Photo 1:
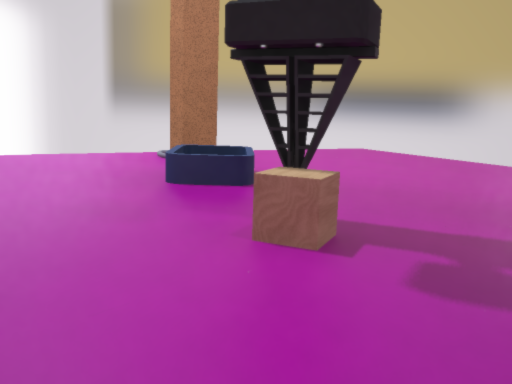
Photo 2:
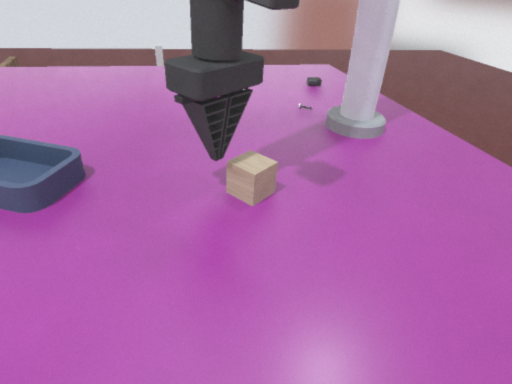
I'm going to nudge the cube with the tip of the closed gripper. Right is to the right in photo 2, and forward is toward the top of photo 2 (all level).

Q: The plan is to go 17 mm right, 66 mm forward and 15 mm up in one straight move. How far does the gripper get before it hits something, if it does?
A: All the way
